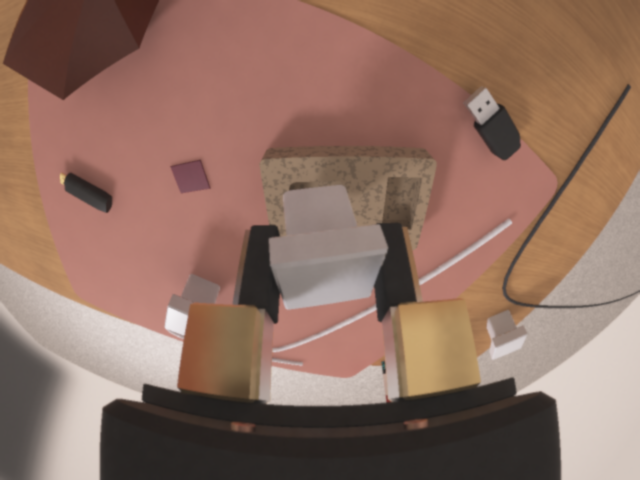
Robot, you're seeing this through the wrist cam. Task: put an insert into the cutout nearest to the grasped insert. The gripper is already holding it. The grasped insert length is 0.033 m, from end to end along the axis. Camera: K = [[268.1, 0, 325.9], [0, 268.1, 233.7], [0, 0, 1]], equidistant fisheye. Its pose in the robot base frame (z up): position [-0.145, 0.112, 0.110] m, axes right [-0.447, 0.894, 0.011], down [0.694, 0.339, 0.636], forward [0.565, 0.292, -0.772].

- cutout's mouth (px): x=318, y=205
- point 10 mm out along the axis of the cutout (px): x=317, y=219
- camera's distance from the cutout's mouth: 11.7 cm

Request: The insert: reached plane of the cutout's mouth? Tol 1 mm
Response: no
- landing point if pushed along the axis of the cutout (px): x=315, y=193
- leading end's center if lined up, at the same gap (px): x=317, y=222

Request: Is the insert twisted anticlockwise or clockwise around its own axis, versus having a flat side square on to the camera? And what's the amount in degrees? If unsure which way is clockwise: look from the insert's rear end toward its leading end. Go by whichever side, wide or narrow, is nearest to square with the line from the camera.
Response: clockwise, 6 deg

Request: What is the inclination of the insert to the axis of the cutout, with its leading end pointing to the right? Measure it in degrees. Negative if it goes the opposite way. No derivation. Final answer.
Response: -10

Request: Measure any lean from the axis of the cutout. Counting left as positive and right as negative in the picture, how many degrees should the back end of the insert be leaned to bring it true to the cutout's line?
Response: 10°

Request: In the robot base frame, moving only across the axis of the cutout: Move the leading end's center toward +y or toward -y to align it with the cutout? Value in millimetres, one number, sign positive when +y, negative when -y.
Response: 3.5

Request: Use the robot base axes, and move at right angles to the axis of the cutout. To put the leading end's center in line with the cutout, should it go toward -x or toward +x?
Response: +x

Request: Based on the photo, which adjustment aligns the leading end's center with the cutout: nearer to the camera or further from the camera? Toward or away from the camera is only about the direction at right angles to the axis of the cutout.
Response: further

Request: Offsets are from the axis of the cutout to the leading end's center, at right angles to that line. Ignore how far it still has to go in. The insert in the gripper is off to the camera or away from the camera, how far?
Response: To the camera, 6.1 mm.

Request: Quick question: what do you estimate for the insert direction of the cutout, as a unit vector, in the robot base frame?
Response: [0.00, 0.00, -1.00]

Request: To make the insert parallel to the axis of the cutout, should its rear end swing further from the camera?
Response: no

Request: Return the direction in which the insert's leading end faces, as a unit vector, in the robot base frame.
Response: [-0.14, -0.25, -0.96]

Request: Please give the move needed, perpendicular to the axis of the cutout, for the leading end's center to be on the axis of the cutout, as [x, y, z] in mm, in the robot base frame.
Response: [5.2, 3.5, 0.0]
